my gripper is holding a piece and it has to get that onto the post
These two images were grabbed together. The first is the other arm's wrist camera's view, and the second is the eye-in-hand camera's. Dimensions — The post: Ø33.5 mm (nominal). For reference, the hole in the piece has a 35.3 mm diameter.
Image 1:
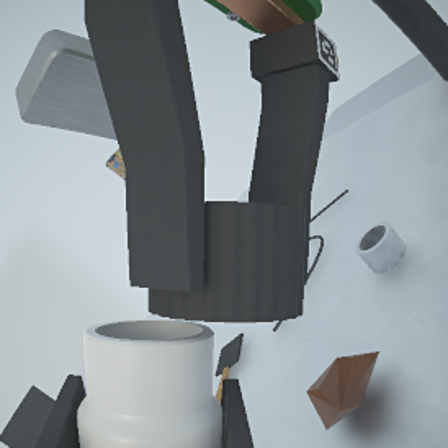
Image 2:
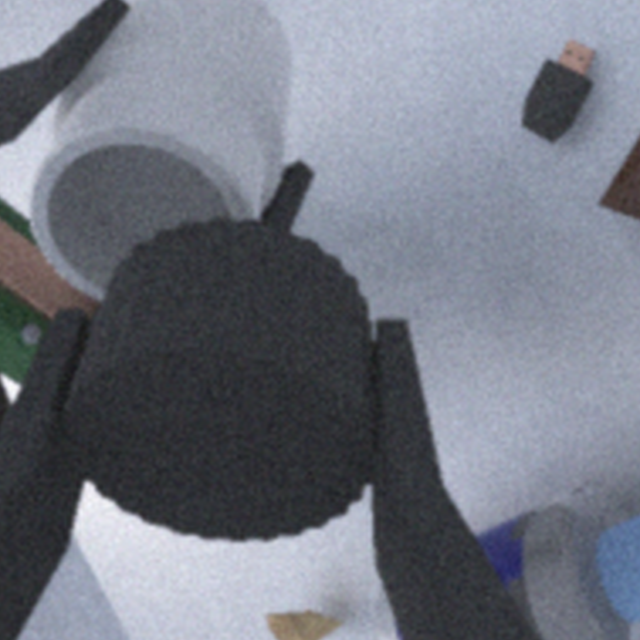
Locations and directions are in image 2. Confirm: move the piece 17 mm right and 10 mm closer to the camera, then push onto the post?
No. That move goes the wrong way. Shift the piece 17 mm left and 10 mm closer to the camera. Then slide it straight on.
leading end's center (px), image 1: [225, 309]
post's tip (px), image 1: [148, 328]
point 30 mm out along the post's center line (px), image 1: [149, 210]
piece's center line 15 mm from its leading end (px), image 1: [226, 250]
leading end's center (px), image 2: [236, 327]
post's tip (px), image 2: [138, 228]
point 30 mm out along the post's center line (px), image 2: [88, 382]
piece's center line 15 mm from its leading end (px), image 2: [225, 404]
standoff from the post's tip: 5 mm
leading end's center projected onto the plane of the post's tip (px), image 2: [239, 304]
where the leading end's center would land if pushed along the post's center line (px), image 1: [224, 329]
